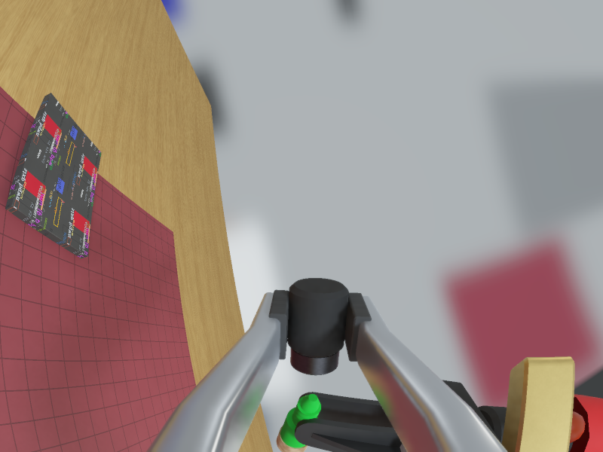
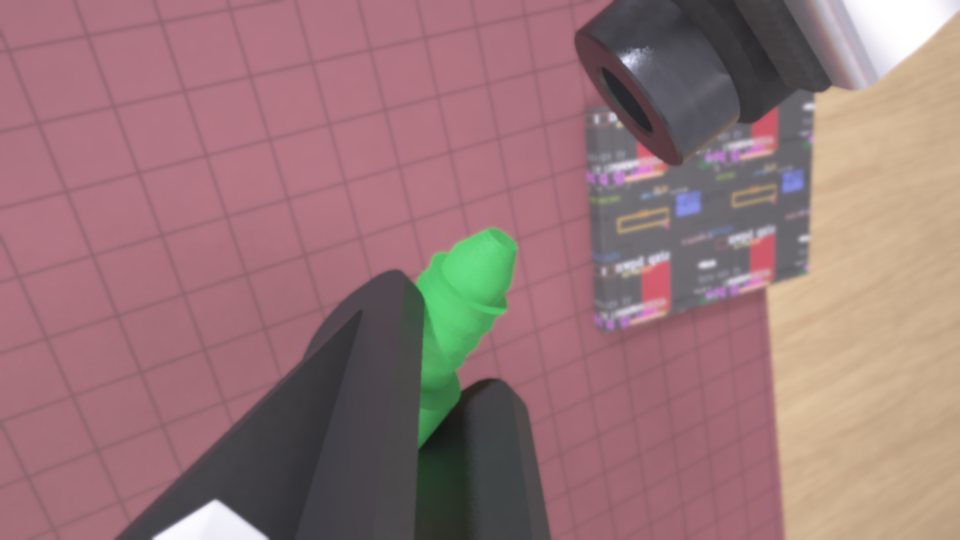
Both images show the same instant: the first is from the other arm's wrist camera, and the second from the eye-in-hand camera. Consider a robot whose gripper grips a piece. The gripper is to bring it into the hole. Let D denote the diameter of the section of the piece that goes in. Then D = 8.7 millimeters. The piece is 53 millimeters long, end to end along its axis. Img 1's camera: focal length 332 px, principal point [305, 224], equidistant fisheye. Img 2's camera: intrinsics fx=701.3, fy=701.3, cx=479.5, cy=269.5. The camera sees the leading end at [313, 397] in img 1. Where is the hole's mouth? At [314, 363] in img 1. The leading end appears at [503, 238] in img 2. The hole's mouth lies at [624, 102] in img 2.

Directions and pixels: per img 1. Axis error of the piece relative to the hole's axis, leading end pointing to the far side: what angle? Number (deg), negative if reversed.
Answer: -19
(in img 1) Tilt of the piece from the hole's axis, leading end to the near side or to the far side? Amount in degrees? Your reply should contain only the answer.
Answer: 19° to the near side
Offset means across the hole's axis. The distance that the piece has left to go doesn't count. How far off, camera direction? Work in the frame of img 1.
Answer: 3.7 mm too far from the camera.
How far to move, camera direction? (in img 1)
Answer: 3.7 mm toward the camera.
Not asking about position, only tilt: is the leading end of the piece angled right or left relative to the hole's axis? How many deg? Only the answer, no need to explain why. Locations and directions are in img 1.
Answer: 11° right
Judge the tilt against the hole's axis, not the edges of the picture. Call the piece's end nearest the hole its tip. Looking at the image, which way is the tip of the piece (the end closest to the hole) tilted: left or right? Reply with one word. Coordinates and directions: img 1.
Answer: right
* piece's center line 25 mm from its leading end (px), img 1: [301, 422]
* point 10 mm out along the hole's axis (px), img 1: [312, 382]
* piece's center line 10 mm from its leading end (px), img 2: [459, 297]
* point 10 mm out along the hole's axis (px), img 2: [558, 155]
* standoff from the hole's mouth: 21.5 mm
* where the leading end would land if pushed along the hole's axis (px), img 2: [642, 127]
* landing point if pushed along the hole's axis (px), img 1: [315, 358]
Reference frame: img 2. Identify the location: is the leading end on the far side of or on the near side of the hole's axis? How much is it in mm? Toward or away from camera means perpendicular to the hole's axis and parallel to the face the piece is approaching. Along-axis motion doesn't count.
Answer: 0.7 mm to the far side
